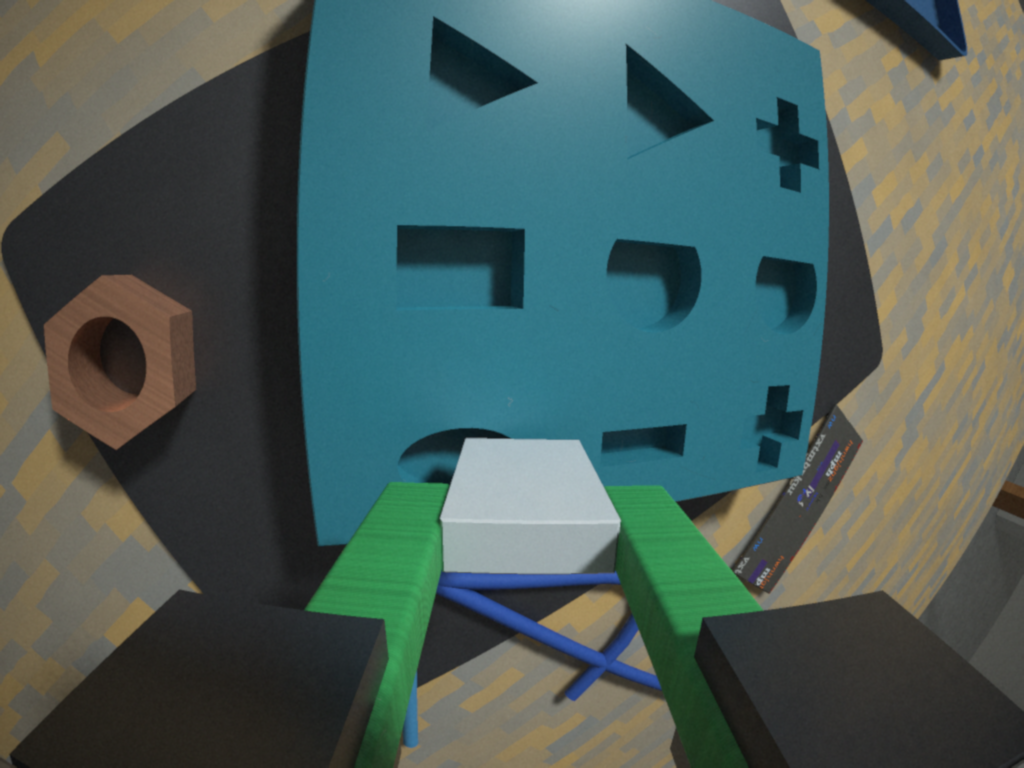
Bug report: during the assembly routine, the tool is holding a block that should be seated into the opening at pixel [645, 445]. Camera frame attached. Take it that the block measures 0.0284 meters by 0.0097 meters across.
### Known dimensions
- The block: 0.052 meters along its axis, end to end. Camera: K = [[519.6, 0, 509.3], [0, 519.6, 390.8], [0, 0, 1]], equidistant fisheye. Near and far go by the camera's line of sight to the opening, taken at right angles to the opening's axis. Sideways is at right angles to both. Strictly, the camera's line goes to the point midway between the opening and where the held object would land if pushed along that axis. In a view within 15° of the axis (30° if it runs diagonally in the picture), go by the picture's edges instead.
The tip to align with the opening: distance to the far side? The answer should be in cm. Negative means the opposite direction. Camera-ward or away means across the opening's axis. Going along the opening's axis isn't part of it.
3.27
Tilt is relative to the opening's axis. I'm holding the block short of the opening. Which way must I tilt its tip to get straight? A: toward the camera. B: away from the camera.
A
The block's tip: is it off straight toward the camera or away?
Away, by 16°.
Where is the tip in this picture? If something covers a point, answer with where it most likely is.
[522, 457]
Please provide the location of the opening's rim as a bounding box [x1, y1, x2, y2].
[599, 423, 686, 467]
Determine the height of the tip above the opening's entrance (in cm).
0.46 cm
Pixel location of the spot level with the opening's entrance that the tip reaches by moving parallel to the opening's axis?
[516, 451]
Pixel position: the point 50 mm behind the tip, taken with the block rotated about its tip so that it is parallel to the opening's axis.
[616, 553]
